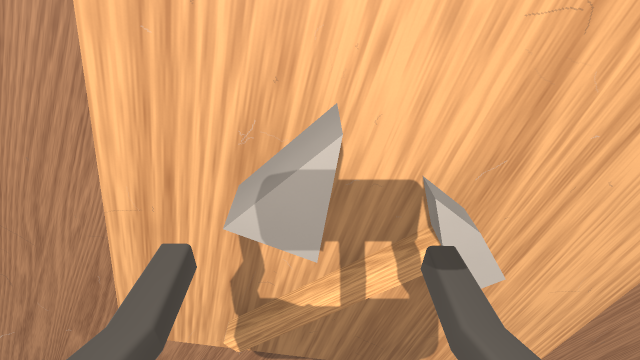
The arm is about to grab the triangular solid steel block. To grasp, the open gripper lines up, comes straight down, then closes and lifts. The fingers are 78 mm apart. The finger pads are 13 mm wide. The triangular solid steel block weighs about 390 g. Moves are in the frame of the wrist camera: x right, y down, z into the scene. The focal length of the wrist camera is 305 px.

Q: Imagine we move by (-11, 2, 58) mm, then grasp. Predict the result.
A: It slips out as the fingers close.
